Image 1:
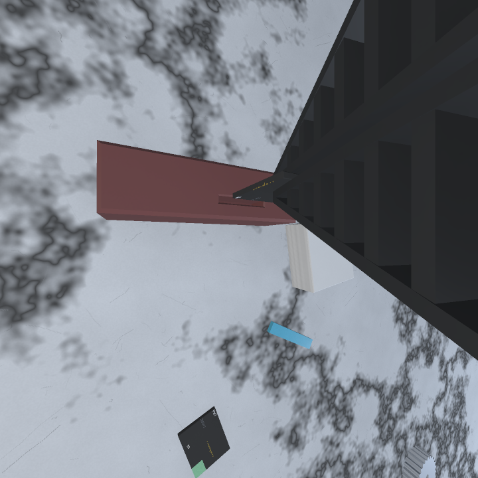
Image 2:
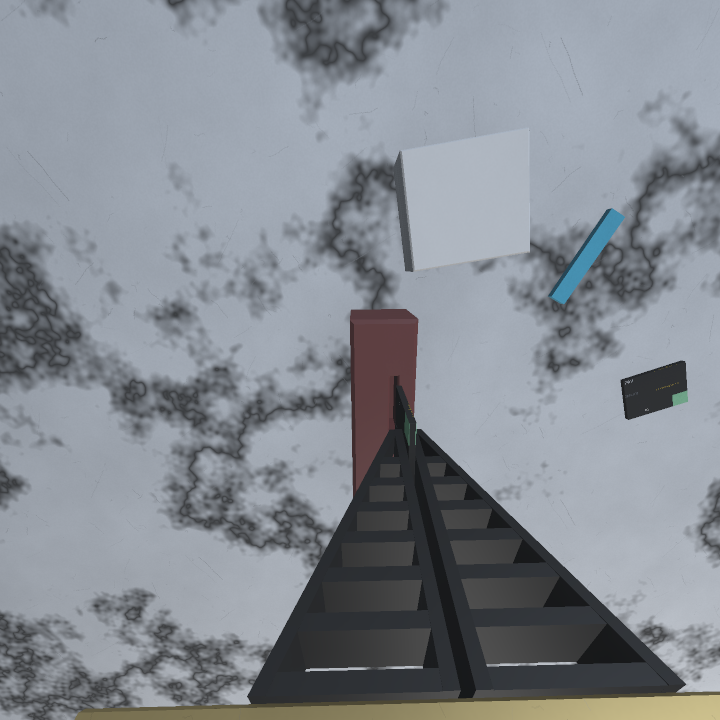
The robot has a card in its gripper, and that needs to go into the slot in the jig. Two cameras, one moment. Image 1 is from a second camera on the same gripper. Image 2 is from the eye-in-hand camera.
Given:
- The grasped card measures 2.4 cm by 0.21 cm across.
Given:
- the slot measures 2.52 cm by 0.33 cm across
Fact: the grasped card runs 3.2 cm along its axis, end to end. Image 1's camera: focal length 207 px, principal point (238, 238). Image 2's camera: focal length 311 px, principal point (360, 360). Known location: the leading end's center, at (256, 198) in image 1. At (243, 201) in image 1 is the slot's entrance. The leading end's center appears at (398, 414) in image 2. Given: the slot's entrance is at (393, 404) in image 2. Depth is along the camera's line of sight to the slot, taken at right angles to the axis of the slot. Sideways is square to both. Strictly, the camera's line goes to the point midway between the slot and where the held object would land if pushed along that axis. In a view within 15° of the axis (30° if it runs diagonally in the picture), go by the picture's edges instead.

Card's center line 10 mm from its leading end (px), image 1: (269, 194)
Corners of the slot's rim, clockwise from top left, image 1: (219, 195), (264, 200), (264, 206), (219, 202)
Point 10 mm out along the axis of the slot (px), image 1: (253, 197)
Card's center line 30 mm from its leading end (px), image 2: (410, 457)
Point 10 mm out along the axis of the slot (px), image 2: (396, 415)
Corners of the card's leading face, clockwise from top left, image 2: (395, 385), (401, 385), (400, 442), (394, 442)
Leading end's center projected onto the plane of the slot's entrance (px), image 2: (394, 402)
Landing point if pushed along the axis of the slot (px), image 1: (244, 202)
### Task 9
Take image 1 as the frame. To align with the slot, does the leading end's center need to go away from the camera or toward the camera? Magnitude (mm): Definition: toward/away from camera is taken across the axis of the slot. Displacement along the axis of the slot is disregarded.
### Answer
Toward, 0.6 mm
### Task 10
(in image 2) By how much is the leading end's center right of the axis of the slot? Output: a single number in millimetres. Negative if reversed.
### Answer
0.8
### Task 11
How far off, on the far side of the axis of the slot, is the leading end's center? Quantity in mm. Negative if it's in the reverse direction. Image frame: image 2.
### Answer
-0.6
